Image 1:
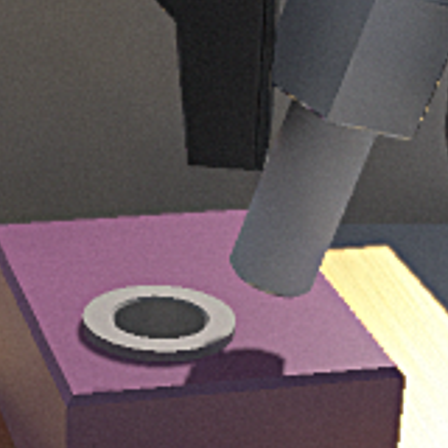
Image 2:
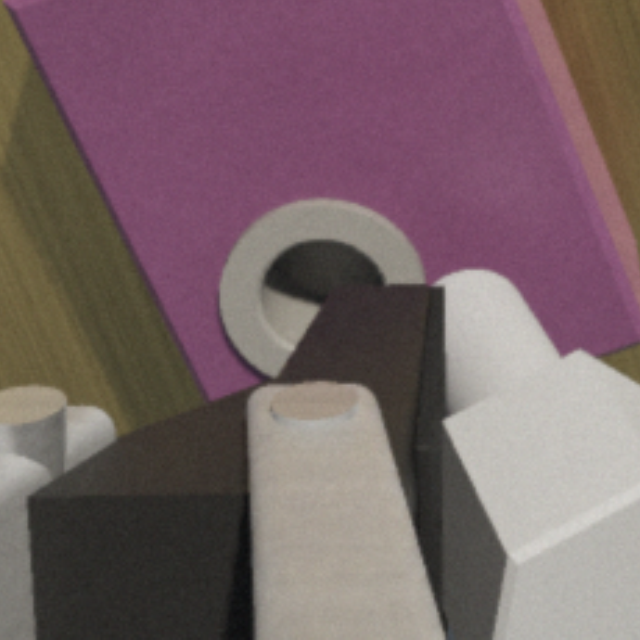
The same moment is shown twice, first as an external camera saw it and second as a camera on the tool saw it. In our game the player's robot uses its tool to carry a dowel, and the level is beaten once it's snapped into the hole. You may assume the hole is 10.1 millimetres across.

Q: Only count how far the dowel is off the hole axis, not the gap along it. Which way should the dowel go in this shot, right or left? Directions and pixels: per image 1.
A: It should go left.

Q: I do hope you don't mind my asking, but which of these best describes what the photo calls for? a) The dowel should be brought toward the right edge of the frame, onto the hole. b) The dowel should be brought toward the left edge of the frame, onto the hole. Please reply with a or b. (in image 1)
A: b

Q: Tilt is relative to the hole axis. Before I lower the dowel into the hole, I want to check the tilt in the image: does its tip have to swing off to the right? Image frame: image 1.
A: Yes
